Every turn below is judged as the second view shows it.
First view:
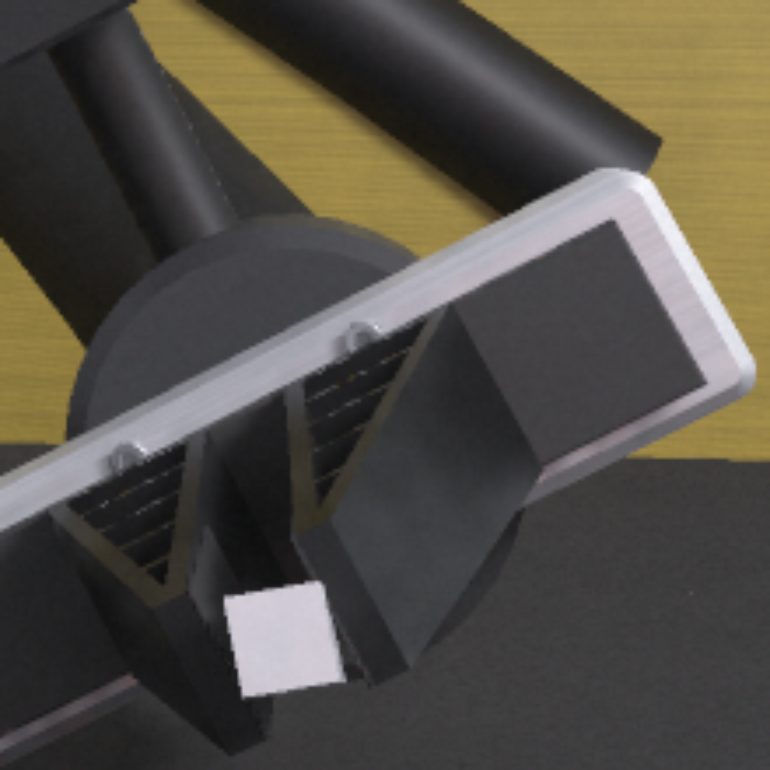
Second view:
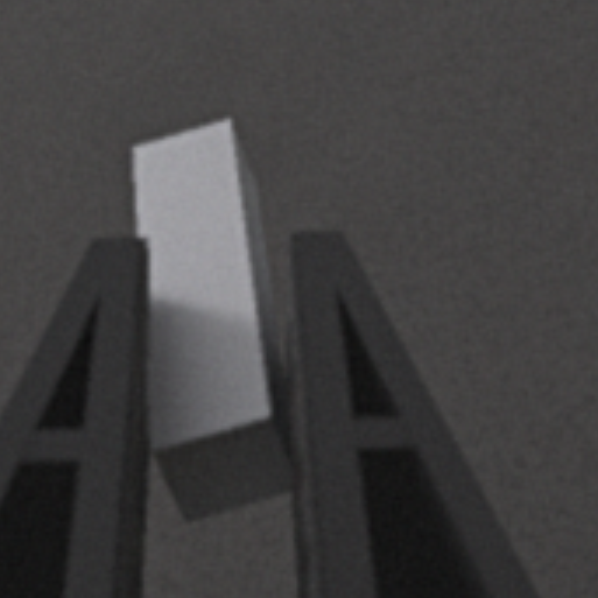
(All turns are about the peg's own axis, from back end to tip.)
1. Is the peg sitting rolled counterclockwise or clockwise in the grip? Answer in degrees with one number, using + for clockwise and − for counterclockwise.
-16
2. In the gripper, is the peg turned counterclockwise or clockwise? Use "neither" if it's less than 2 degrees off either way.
counterclockwise
